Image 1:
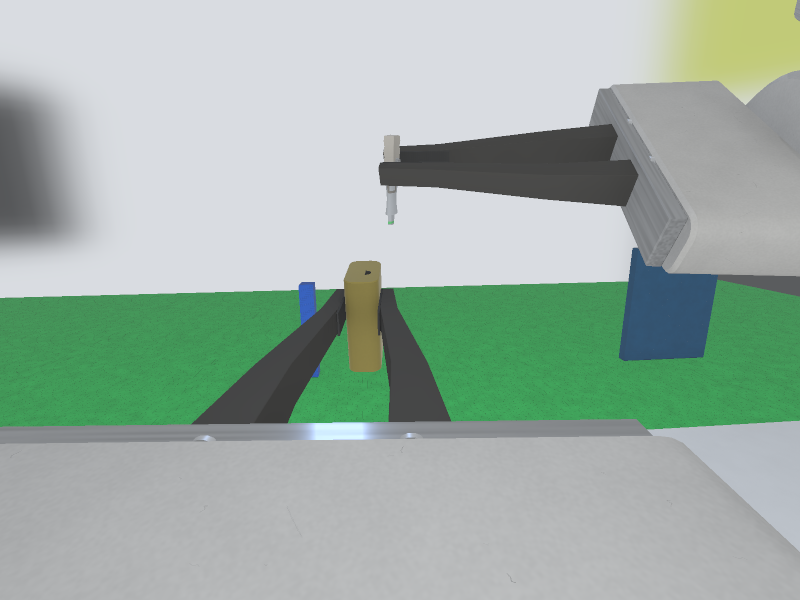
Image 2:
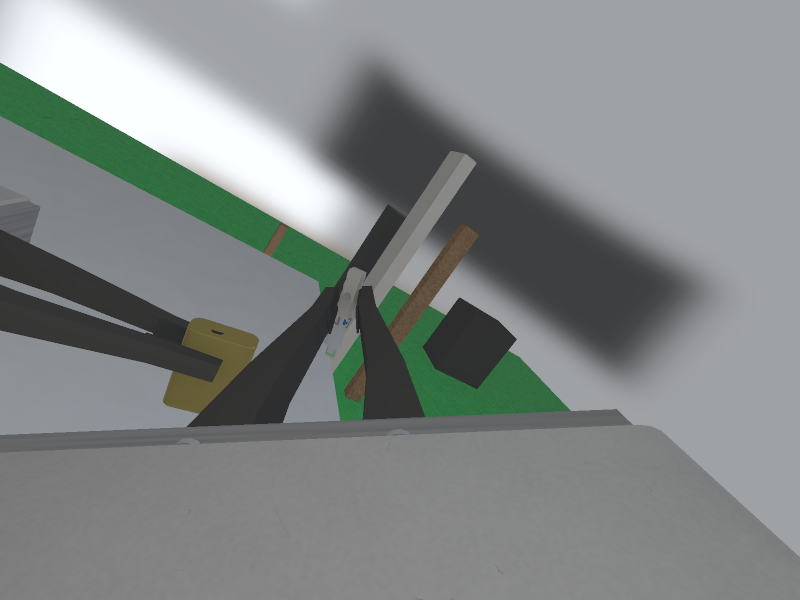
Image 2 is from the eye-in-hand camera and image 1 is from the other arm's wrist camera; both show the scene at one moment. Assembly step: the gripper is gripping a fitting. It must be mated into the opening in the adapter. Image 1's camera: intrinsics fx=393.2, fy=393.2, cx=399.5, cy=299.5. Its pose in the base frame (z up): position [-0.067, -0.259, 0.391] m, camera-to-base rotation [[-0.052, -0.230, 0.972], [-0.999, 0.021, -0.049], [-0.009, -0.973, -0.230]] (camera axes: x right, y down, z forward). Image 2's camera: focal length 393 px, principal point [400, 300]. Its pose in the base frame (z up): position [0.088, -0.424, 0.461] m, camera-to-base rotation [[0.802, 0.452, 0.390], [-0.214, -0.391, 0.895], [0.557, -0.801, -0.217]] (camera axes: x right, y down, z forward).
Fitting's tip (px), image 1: [391, 224]
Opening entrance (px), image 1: [367, 272]
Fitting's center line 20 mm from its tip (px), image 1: [391, 185]
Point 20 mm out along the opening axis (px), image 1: [365, 225]
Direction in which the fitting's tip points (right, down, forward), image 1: [-0.02, 0.89, 0.46]
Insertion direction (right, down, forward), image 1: [0.01, 0.93, 0.37]
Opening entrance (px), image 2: [217, 332]
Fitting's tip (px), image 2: [328, 356]
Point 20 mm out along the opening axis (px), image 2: [231, 294]
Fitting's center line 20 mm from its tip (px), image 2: [341, 318]
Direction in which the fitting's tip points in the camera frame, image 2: [-0.34, 0.88, 0.32]
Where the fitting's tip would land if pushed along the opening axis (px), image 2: [320, 374]
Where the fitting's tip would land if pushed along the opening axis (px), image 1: [391, 244]

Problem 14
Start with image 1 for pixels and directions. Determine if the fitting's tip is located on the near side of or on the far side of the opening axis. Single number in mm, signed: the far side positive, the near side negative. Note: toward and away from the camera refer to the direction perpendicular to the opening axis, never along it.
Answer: +49

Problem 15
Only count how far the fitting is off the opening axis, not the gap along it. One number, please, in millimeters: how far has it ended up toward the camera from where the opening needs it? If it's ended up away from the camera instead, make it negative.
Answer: -49 mm

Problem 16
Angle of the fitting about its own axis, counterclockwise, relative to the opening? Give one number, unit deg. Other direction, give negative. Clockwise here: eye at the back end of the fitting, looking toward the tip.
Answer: -29

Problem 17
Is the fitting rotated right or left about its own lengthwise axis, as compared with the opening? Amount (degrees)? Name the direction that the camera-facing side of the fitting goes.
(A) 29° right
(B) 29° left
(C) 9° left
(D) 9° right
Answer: B

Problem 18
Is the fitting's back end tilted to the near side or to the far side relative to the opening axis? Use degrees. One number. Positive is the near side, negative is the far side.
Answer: +6

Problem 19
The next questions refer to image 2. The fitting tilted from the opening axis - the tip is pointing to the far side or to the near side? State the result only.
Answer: Far side

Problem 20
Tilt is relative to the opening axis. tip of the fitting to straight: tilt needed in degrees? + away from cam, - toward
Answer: -2°
